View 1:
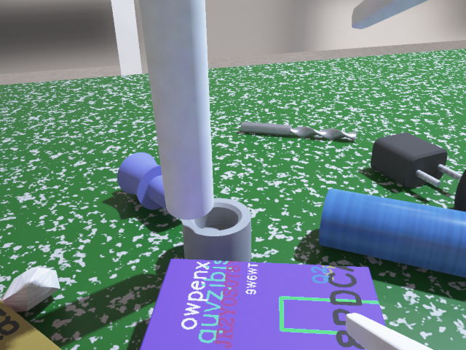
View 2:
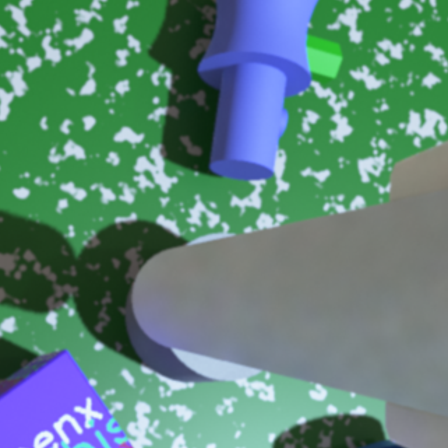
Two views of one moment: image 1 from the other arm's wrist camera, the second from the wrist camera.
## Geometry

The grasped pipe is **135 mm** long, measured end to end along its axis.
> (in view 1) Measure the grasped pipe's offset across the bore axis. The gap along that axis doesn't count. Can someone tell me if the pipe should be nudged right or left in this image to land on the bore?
It should be nudged right.

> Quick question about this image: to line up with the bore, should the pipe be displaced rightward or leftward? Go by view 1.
It should be displaced rightward.

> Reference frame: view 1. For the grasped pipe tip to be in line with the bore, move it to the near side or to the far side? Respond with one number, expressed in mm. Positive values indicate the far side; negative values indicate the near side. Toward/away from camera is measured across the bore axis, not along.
+12.1

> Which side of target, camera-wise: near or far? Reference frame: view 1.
Near.

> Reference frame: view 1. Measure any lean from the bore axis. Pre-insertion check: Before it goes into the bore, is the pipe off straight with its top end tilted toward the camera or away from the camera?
Its top end is tilted 9.3° toward the camera.

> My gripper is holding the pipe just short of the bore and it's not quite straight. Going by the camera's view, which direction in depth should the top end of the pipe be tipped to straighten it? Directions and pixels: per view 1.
Away from the camera

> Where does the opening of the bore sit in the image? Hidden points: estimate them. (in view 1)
(216, 215)

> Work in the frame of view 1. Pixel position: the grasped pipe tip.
(190, 203)

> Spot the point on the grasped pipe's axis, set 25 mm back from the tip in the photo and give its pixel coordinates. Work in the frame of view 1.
(186, 158)

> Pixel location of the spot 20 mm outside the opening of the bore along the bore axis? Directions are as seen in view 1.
(214, 180)

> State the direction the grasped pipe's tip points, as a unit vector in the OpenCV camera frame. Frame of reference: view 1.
[0.01, 0.80, 0.60]

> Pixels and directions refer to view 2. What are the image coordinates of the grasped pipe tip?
(181, 298)

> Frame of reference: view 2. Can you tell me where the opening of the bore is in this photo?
(227, 306)

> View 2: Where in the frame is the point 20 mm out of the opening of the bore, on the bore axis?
(264, 297)

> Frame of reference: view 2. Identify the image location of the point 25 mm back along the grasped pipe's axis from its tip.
(212, 298)

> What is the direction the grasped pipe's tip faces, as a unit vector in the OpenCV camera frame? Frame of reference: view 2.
[-0.18, -0.02, 0.98]

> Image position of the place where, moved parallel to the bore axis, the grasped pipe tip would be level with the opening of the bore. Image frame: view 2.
(158, 305)

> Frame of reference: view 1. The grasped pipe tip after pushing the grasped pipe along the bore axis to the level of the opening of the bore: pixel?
(192, 231)

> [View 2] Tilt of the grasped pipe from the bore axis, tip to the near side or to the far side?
Far side

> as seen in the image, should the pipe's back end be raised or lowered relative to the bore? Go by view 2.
it should be raised.

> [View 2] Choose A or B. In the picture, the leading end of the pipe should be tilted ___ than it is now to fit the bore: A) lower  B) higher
A

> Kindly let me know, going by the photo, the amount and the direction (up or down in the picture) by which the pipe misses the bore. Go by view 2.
Up, 4.5 mm

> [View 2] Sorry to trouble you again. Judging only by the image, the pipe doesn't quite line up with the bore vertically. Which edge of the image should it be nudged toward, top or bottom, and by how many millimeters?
Bottom, 4.5 mm
